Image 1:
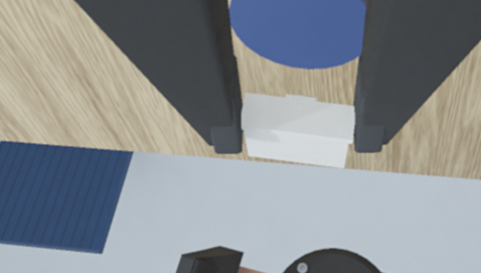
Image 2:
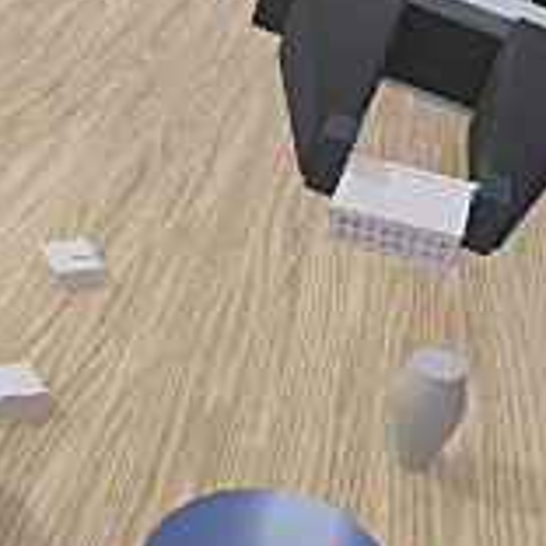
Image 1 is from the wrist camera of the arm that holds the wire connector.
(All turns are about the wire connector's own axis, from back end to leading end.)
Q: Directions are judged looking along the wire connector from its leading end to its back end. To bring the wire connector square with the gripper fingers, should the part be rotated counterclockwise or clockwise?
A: clockwise
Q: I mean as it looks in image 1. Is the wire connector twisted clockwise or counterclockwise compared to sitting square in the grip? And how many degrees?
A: clockwise, 8.3°
